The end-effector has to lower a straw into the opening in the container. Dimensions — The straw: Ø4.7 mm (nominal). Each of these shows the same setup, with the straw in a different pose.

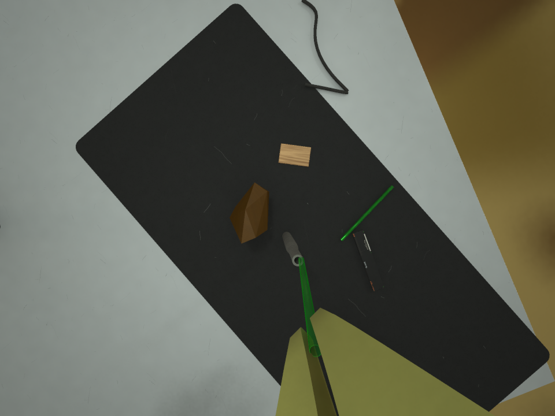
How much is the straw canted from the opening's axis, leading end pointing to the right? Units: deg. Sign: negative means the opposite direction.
4
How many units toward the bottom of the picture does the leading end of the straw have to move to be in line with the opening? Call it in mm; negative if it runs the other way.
1
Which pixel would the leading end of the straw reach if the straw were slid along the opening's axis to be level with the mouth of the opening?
(300, 259)
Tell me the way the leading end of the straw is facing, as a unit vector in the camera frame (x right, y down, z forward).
[0.09, -0.08, 0.99]

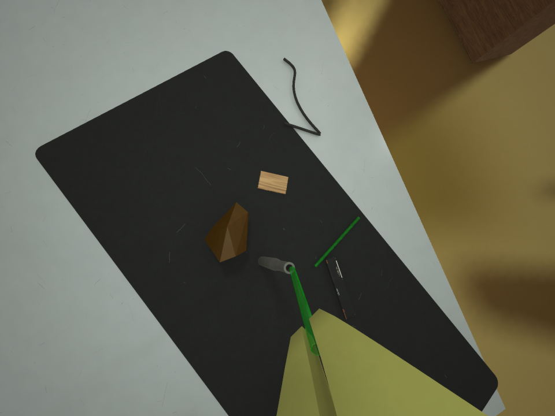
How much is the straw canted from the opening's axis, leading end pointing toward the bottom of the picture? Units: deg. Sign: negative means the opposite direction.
-14
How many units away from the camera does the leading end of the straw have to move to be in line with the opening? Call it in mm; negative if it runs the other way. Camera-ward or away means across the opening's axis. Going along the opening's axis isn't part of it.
-2
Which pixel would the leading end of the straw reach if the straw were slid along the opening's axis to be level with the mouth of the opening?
(291, 269)
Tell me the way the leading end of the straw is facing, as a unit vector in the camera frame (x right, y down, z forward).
[0.01, 0.00, 1.00]

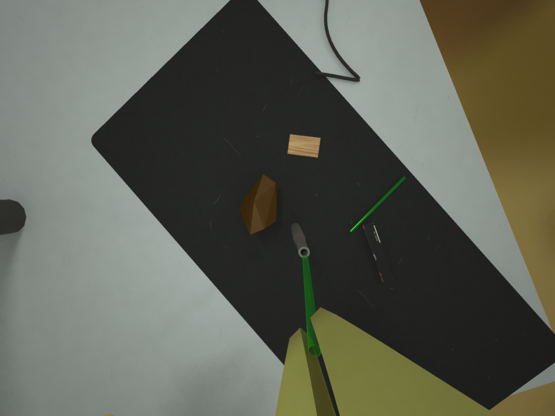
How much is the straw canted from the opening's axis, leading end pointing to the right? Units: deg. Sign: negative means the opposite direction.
4
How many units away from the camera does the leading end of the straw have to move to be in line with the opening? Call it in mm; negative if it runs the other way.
-3
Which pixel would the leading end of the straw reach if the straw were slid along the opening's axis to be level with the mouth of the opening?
(304, 256)
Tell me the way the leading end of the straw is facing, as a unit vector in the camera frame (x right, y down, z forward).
[0.12, -0.09, 0.99]

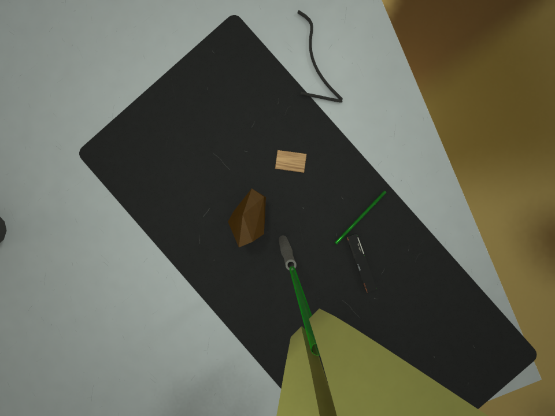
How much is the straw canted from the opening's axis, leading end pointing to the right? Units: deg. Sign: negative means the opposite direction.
0
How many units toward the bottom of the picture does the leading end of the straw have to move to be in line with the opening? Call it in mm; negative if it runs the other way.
0
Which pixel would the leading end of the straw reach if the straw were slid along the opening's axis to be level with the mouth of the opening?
(290, 265)
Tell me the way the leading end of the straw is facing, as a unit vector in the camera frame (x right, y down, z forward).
[0.01, 0.00, 1.00]

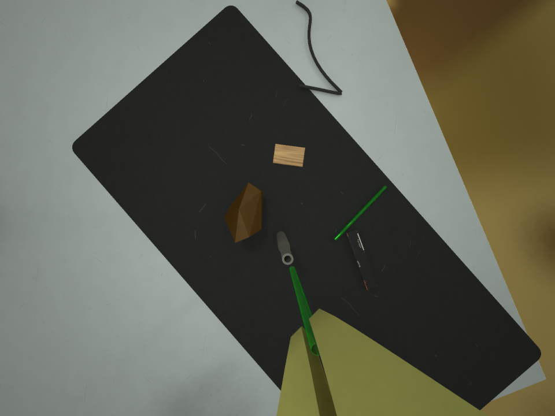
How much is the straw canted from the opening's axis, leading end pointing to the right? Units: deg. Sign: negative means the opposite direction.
0
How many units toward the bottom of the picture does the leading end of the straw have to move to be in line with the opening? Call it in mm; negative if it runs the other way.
-7
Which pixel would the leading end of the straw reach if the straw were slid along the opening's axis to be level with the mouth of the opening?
(291, 267)
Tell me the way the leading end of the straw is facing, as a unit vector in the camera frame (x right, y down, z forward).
[0.01, 0.00, 1.00]

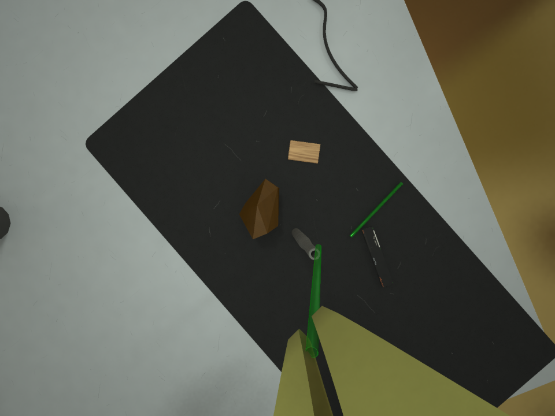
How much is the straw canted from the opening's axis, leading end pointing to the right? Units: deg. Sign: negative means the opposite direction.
12
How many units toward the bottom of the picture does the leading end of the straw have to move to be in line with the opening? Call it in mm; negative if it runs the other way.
7
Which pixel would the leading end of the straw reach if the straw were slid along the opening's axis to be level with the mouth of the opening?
(317, 245)
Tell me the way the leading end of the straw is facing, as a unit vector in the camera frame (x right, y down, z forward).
[0.22, -0.19, 0.96]
